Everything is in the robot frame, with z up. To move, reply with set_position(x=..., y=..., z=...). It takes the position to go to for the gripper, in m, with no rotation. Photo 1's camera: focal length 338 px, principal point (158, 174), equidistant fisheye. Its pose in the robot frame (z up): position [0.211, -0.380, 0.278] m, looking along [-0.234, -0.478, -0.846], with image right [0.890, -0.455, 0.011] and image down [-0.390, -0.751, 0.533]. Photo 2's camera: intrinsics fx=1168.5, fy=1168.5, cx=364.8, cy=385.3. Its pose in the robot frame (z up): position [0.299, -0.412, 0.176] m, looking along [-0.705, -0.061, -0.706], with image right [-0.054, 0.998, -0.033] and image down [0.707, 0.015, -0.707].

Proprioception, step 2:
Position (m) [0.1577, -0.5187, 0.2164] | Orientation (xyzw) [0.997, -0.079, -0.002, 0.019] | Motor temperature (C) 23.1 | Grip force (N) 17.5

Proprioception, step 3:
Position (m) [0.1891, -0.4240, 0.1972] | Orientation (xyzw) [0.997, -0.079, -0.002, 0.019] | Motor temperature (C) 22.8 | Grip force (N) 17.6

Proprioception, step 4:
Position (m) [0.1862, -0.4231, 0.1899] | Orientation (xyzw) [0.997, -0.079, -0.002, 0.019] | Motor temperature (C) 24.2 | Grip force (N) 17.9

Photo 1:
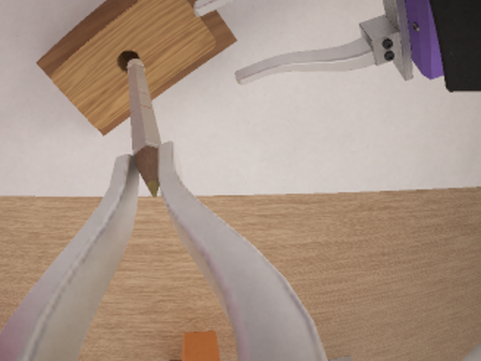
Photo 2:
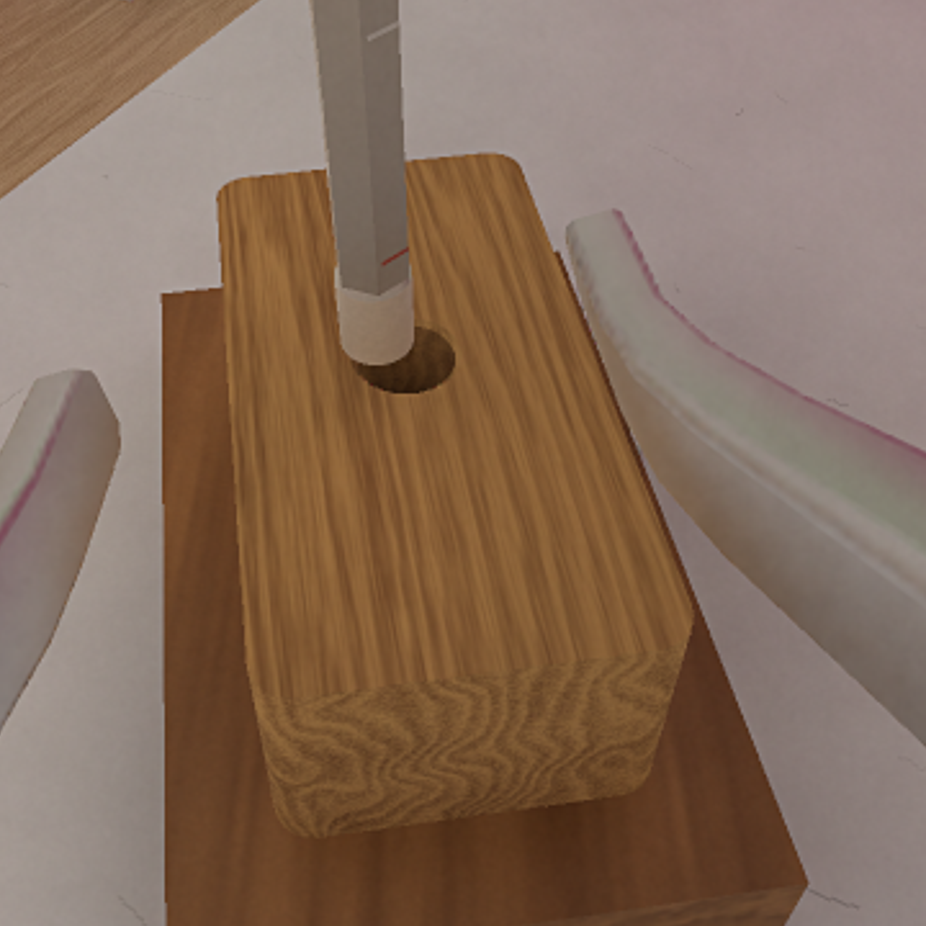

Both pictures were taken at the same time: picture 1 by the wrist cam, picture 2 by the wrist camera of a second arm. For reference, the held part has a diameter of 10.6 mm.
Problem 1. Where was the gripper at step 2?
[0.1577, -0.5187, 0.2164]
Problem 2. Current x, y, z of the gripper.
[0.1862, -0.4231, 0.1899]
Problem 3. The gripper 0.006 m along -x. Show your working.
Now at [0.1862, -0.4231, 0.1899]
Move by [-0.0060, 0.0000, 0.0000]
x: 0.1862 - 0.0060 = 0.1802
y: -0.4231 + 0.0000 = -0.4231
z: 0.1899 + 0.0000 = 0.1899
Answer: set_position(x=0.1802, y=-0.4231, z=0.1899)
